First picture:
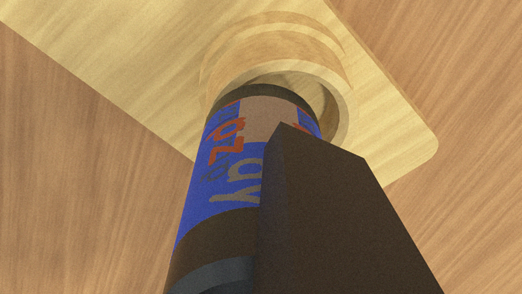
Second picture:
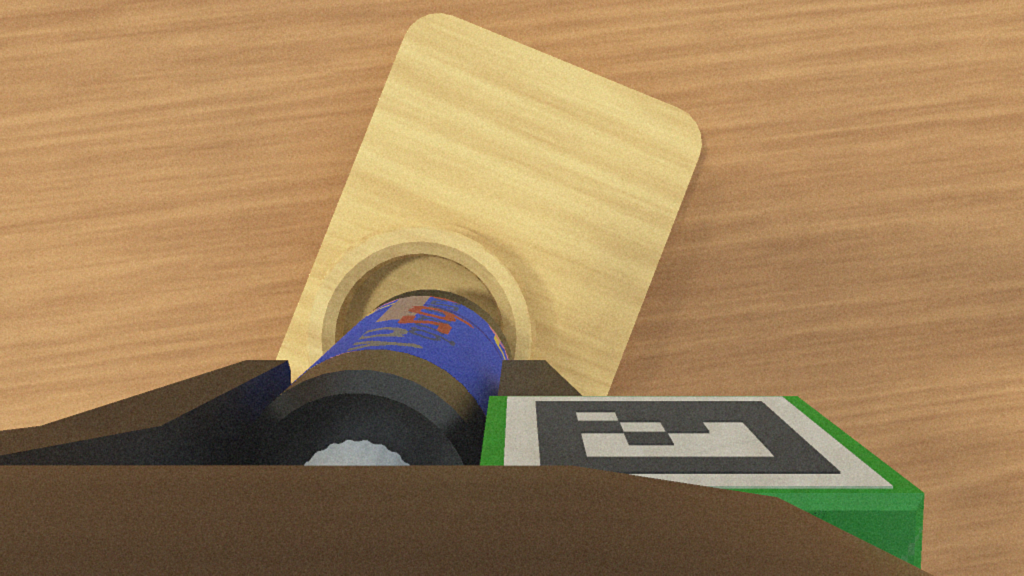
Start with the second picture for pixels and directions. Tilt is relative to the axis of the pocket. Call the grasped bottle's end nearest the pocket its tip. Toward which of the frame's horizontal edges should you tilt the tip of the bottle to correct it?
Toward the bottom edge
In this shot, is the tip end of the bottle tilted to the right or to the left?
It's tilted to the right.
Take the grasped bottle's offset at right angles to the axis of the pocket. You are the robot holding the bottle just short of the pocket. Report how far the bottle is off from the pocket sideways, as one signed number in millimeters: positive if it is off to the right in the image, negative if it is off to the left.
+2.1 mm
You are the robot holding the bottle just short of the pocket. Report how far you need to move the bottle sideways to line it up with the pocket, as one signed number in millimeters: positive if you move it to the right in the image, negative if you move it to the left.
-2.1 mm
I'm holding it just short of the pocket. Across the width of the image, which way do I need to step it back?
To the left.
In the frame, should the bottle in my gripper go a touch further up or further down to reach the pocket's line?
up
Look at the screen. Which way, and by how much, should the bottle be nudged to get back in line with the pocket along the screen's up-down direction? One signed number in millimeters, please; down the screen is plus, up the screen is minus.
-5.1 mm
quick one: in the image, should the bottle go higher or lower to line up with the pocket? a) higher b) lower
a
